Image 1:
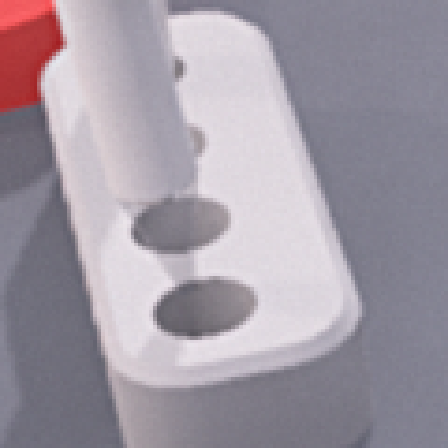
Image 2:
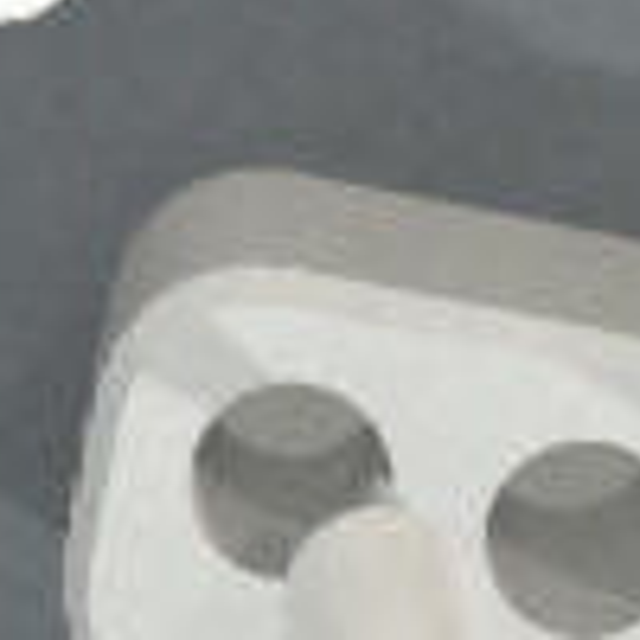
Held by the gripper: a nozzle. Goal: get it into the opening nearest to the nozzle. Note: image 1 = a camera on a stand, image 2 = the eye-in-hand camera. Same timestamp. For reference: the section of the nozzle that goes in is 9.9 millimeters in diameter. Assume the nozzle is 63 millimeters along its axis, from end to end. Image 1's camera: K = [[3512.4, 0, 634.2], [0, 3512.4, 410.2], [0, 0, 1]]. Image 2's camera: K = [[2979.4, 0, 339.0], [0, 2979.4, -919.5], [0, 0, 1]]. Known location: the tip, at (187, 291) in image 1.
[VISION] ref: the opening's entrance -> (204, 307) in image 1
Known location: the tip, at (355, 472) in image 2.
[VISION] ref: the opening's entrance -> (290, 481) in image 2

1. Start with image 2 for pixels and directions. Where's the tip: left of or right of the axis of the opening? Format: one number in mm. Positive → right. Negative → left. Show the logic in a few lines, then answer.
Tip at (355, 472), opening at (290, 481)
Gap along the axis ≈ 0.2 mm
Pushed straight in, it lands at (355, 470)
Its miss has a component of 64.6 px right
Scale that way ≈ 16.01 px/mm
Offset = 64.6 / 16.01 = 4.0 mm
Answer: 4.0
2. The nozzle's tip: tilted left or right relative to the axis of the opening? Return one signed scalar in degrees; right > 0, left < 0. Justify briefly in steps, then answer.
Tip at (355, 472)
10 mm back along its center line: (368, 548)
If it were straight, that would be at (358, 559)
The difference has a component of 10.4 px right
At about 16.94 px/mm, that's 10.4 / 16.94 = 0.6 mm
Its rear end leans asin(0.6 / 10) = 3° that way, so its tip points left
Answer: -3
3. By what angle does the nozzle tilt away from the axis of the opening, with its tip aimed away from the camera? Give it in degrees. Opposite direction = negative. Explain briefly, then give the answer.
Tip at (355, 472)
10 mm back along its center line: (368, 548)
If it were straight, that would be at (358, 559)
The difference has a component of 10.6 px toward the camera
At about 16.54 px/mm, that's 10.6 / 16.54 = 0.6 mm
Its rear end leans asin(0.6 / 10) = 3° that way, so its tip points away from the camera
Answer: 3
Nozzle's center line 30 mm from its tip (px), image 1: (126, 79)
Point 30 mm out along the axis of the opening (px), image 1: (165, 95)
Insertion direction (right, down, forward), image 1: [0.08, 0.79, 0.60]
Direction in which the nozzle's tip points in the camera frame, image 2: [-0.07, 0.02, 1.00]
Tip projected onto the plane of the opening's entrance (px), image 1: (187, 293)
